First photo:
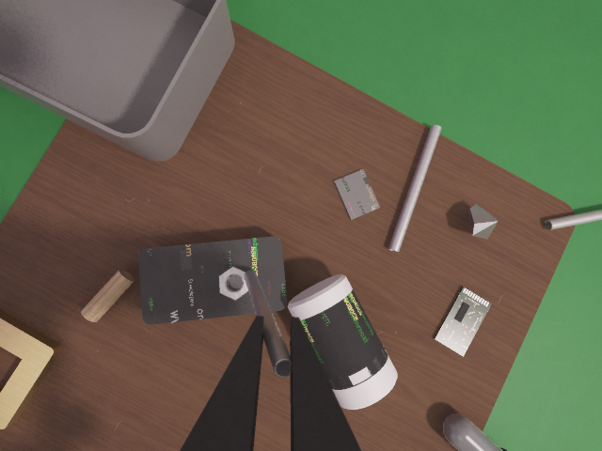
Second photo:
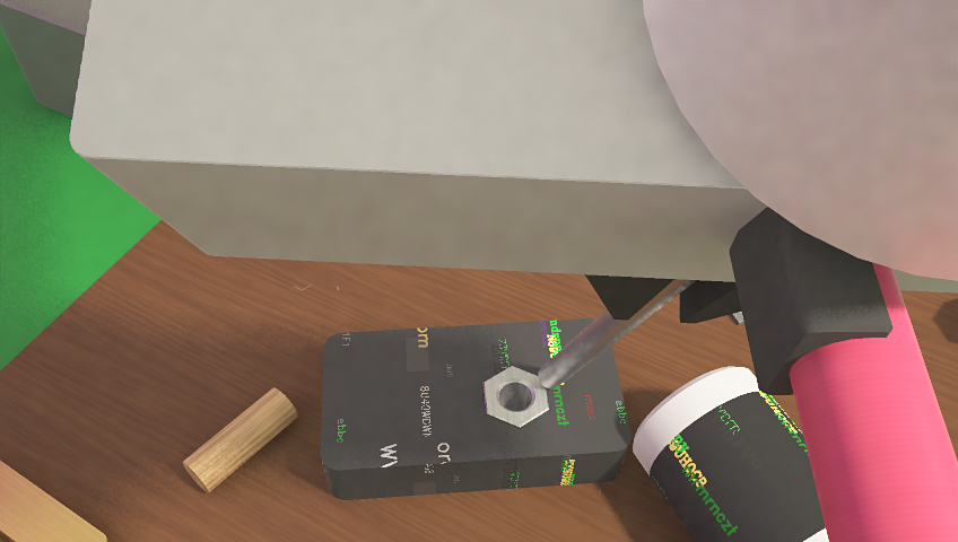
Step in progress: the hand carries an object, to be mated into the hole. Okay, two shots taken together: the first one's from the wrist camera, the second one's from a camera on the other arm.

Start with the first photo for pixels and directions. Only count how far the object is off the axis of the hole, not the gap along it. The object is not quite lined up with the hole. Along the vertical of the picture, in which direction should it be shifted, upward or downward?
Downward
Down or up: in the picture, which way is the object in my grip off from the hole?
up
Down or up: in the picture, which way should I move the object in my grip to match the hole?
down
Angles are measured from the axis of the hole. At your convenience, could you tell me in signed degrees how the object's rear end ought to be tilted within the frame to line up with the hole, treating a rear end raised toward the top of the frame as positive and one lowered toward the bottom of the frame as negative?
+17°
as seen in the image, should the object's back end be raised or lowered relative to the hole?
it should be raised.
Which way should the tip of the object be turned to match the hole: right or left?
Right
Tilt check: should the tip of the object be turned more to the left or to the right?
right
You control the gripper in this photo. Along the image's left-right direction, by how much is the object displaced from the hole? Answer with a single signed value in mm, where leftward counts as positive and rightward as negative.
-11 mm
